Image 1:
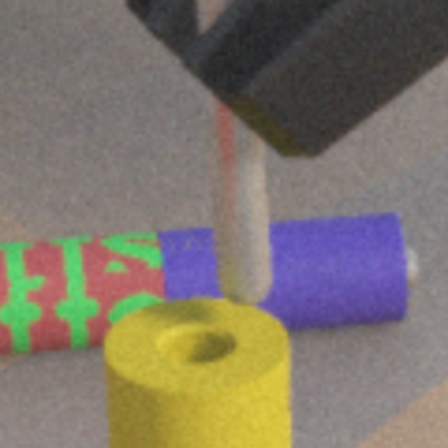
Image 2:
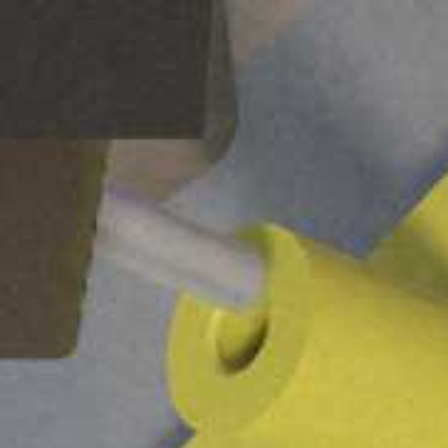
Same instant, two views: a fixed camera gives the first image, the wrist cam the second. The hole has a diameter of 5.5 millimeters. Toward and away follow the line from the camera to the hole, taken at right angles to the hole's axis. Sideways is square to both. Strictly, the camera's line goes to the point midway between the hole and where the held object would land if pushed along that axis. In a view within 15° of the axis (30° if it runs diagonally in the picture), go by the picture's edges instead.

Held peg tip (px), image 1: (246, 302)
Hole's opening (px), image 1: (196, 343)
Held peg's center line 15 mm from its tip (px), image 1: (233, 134)
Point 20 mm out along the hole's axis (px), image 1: (189, 122)
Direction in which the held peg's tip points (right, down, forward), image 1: [0.06, 0.90, 0.42]
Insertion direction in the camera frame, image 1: [0.01, 0.88, 0.47]
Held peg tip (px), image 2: (260, 290)
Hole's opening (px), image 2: (237, 329)
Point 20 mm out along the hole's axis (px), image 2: (9, 242)
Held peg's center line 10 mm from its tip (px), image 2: (146, 237)
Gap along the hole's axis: 2.3 mm
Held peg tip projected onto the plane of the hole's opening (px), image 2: (284, 300)
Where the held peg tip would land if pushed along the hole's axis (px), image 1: (247, 327)
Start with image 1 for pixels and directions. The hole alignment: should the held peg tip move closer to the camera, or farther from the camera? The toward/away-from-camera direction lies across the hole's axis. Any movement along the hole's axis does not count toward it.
Closer
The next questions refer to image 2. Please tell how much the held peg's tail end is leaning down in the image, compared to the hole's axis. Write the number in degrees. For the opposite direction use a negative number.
-2
